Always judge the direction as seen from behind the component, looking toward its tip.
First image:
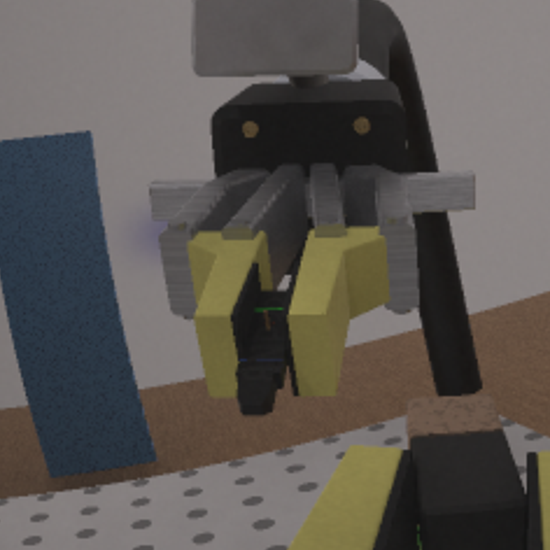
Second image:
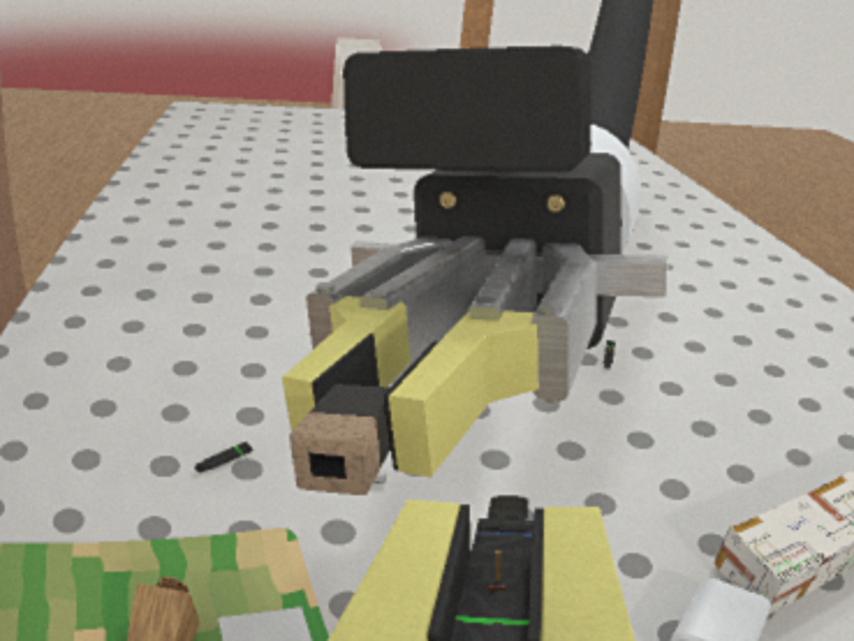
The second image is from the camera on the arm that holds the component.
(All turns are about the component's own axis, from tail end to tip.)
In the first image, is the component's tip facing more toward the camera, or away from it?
toward
